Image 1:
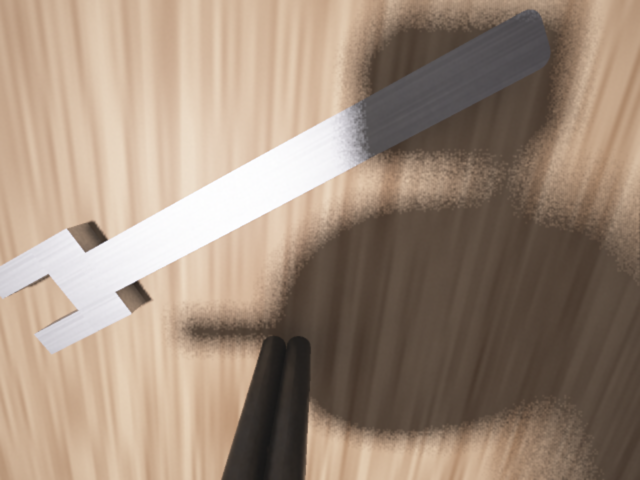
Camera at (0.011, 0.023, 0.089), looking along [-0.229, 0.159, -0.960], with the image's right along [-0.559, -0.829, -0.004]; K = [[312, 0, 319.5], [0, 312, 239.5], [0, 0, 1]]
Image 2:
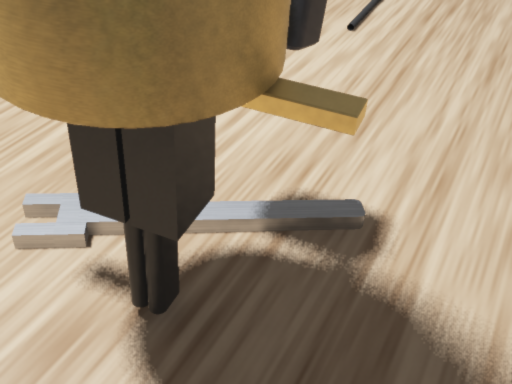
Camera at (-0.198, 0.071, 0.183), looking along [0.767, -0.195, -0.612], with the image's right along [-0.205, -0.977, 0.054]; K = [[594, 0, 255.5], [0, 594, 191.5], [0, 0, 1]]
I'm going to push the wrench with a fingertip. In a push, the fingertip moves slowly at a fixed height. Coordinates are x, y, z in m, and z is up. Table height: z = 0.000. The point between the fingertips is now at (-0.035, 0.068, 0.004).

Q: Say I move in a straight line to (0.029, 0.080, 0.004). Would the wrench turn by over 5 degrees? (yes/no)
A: yes

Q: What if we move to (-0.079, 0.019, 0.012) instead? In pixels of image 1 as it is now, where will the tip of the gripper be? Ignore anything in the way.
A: (499, 398)

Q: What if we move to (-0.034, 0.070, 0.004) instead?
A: (277, 357)

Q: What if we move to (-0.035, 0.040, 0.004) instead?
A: (360, 313)

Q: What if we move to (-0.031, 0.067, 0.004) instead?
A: (280, 346)

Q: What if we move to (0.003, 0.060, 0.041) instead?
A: (174, 314)
